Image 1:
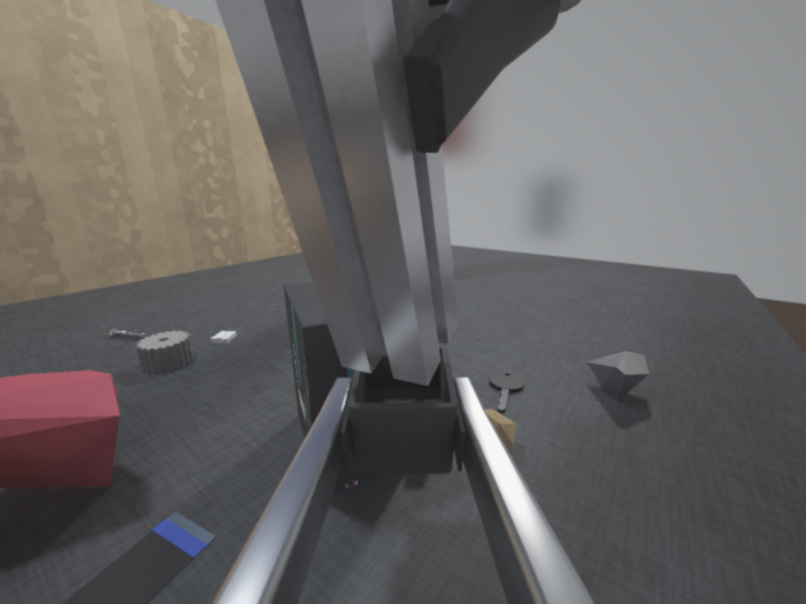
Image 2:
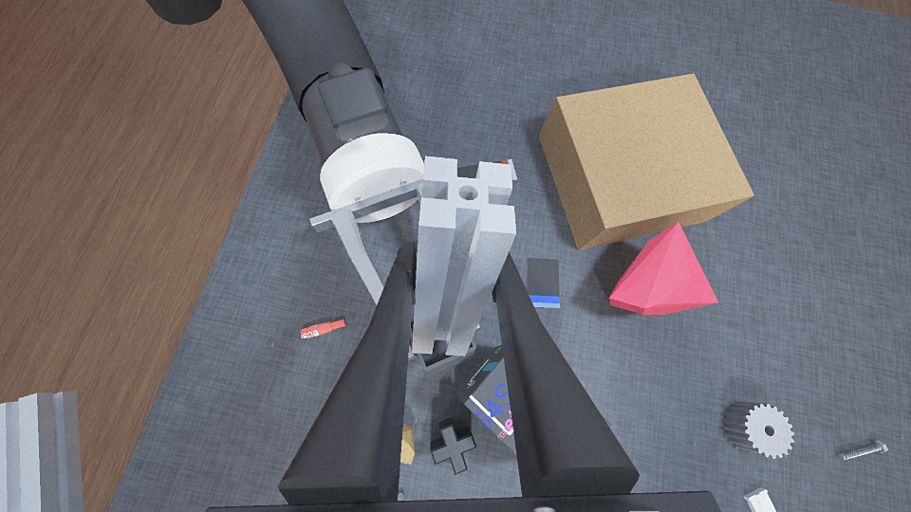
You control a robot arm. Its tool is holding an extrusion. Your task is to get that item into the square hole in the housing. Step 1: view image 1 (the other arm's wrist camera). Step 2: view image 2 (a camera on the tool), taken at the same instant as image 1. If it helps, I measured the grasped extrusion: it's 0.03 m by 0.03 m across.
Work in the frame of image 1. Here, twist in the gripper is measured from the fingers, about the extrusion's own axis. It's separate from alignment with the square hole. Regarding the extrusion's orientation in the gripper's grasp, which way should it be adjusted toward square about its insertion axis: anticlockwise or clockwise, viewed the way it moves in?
Anticlockwise

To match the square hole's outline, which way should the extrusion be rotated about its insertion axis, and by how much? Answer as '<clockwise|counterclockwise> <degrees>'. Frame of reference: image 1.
counterclockwise 25.2

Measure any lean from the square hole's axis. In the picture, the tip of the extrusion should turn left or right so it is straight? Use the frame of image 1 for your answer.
left

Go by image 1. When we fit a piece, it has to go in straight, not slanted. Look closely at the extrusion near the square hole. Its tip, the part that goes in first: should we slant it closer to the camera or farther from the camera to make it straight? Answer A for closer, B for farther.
A

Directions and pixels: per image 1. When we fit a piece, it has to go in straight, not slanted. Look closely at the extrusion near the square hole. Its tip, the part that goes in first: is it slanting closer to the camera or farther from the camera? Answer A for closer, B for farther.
B
